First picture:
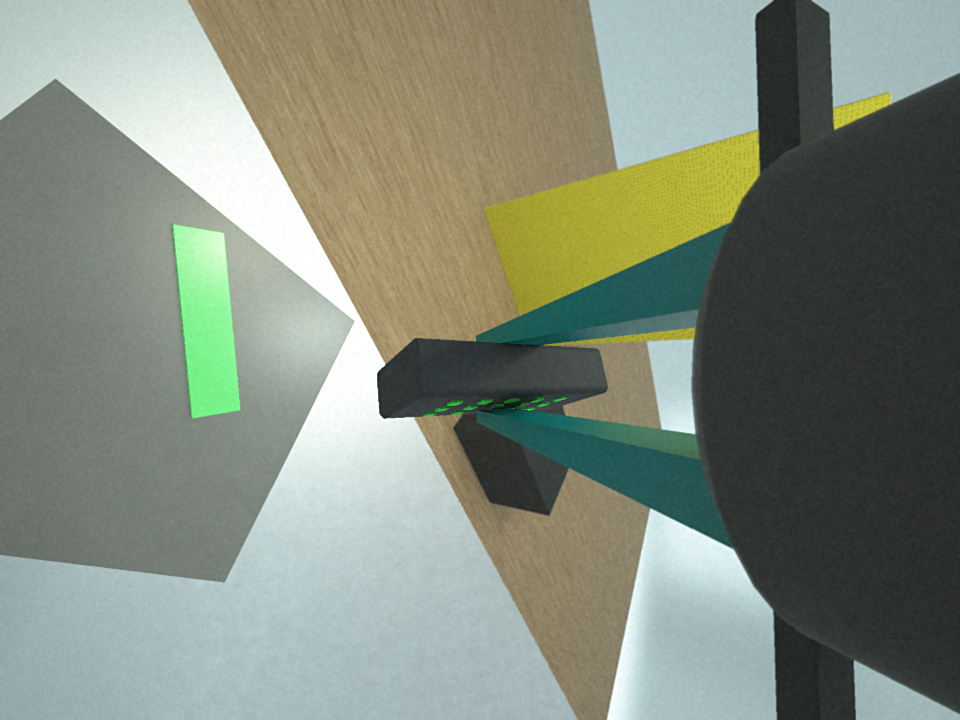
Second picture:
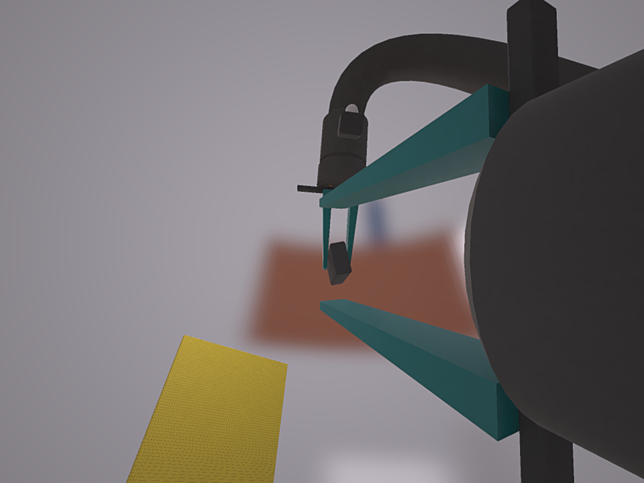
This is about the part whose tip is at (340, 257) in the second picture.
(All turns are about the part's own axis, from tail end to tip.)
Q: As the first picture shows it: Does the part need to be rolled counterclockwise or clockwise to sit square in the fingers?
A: Clockwise
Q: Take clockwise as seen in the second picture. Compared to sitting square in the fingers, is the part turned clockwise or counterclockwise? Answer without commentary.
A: Counterclockwise
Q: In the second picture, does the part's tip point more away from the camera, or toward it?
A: Toward
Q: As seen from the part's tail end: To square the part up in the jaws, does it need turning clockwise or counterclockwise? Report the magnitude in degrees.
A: Counterclockwise, 16°
